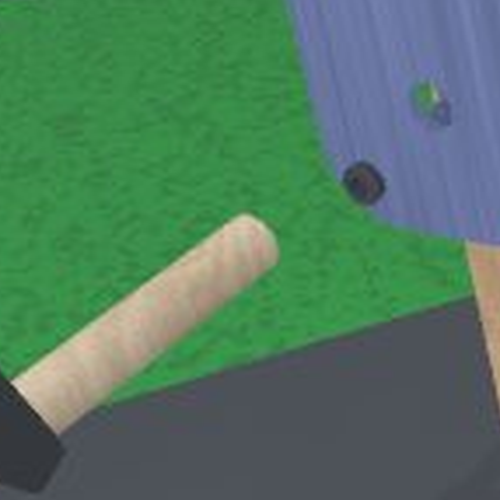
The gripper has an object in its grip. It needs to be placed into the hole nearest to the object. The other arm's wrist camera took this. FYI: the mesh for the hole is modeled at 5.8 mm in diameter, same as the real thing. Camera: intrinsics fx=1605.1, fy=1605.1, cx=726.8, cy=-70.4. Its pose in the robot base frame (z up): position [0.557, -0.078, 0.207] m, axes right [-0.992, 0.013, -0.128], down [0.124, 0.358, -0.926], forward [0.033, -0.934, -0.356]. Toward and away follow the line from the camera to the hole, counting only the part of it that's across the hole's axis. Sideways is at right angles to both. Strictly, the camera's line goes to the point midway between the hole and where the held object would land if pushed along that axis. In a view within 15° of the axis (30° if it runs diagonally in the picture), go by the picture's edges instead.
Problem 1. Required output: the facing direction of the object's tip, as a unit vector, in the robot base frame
[-0.48, -0.88, 0.00]

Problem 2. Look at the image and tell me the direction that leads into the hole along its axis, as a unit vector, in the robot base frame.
[-0.48, -0.88, 0.00]
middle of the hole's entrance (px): (430, 107)
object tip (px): (256, 239)
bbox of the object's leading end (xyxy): [233, 213, 280, 266]
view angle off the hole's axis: 48.5°
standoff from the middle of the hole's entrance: 25.8 mm
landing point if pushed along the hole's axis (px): (430, 108)
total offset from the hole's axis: 0.1 mm
